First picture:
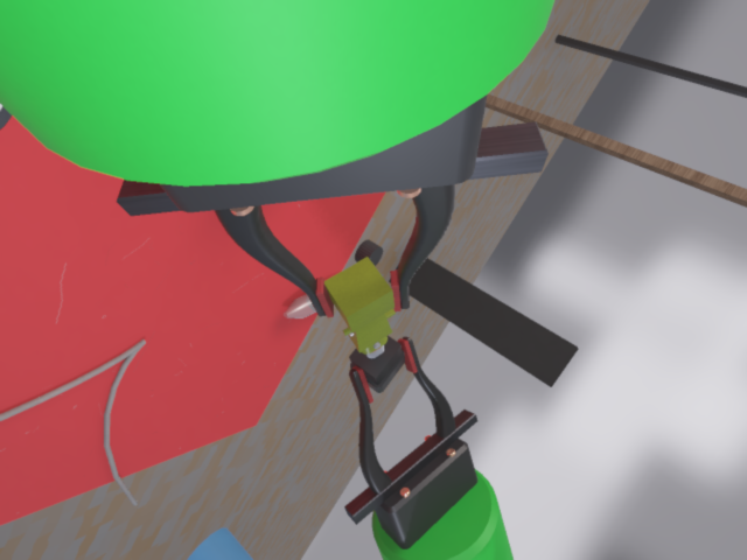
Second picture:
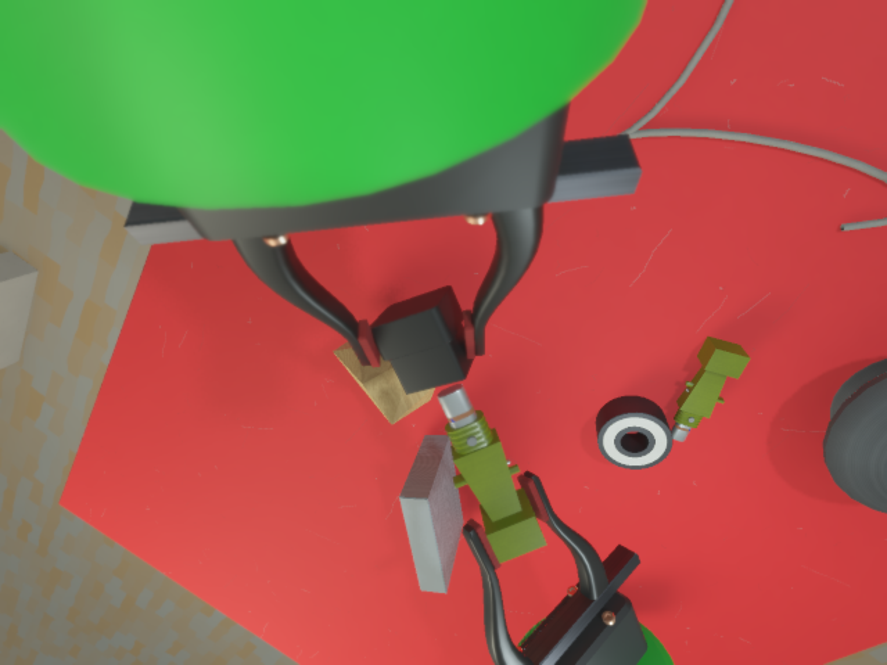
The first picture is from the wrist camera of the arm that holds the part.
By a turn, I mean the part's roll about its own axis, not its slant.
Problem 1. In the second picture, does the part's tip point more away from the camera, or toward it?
toward

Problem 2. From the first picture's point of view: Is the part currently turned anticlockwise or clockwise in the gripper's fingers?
anticlockwise

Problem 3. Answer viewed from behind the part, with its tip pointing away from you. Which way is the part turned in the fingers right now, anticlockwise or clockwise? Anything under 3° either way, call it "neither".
anticlockwise

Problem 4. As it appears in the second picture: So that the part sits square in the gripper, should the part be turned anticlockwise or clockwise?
anticlockwise
